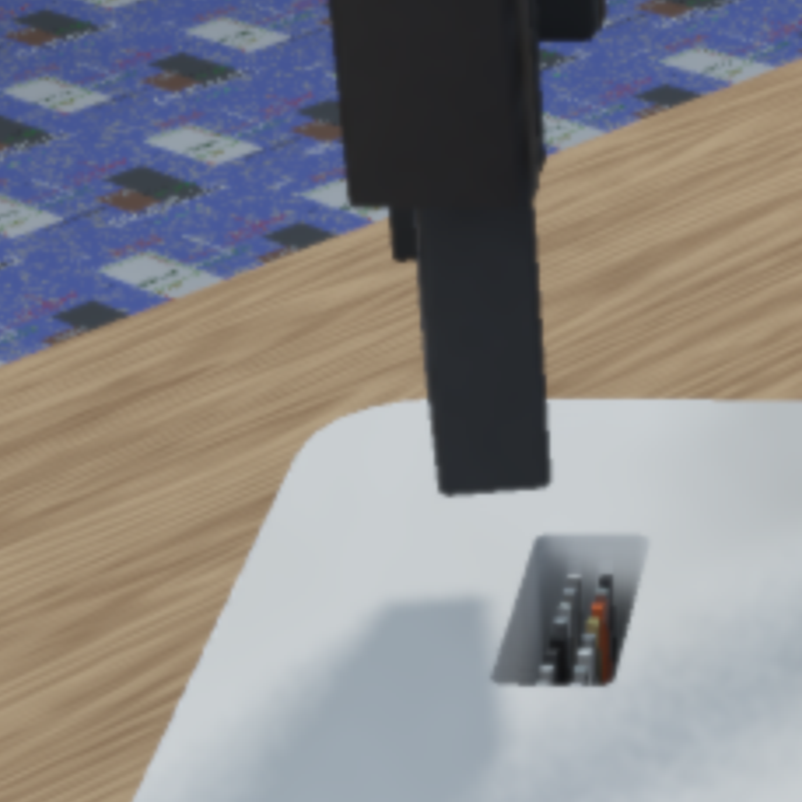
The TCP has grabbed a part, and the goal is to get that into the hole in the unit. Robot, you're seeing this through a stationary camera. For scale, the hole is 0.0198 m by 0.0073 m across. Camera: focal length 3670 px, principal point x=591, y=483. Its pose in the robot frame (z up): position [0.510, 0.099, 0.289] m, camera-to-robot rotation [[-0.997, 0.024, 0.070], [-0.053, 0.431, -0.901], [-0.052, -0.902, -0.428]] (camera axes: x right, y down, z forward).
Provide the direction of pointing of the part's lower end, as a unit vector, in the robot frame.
[0.00, 0.00, -1.00]
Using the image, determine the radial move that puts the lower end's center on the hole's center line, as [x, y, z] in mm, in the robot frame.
[-4.5, 0.4, 0.0]
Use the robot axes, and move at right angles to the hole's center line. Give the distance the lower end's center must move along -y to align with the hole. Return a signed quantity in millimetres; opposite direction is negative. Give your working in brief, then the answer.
Move right ≈ 4.5 mm, along [-1.00, -0.10, 0.00]
Move farther from the camera ≈ -0.8 mm, along [0.10, -1.00, 0.00]
y: 4.5 × -0.1 + -0.8 × -1.0 = 0.4 mm
=> -0.4
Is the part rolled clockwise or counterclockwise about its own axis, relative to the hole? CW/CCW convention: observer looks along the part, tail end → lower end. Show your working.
Across its lower end, its midline runs from x=431, y=430 to x=541, y=421
Matched to the hole, that would run from x=431, y=426 to x=540, y=426
So it's rolled about 12° counterclockwise
=> counterclockwise
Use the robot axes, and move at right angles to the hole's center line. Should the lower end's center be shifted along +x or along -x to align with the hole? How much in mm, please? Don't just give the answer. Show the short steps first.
Move right ≈ 4.5 mm, along [-1.00, -0.10, 0.00]
Move farther from the camera ≈ -0.8 mm, along [0.10, -1.00, 0.00]
x: 4.5 × -1.0 + -0.8 × 0.1 = -4.6 mm
=> -x, 4.6 mm
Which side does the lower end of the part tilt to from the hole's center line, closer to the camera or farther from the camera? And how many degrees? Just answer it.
0°
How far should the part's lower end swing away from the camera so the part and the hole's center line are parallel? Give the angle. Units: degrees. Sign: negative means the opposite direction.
0
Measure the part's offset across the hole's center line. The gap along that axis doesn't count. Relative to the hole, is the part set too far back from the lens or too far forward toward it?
Too far back from the lens, 0.8 mm.
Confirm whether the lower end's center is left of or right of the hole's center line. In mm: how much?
left, 4.5 mm
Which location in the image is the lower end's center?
x=486, y=426
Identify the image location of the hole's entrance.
x=573, y=606
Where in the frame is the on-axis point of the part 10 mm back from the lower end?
x=474, y=268
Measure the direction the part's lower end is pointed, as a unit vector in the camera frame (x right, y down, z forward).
[0.05, 0.90, 0.43]
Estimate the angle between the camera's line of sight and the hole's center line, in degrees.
63°
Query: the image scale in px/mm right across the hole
16.6
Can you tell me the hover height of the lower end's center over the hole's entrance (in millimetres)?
11.9 mm
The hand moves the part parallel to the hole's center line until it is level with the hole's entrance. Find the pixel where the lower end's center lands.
x=498, y=605
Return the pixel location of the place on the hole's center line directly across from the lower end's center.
x=562, y=427
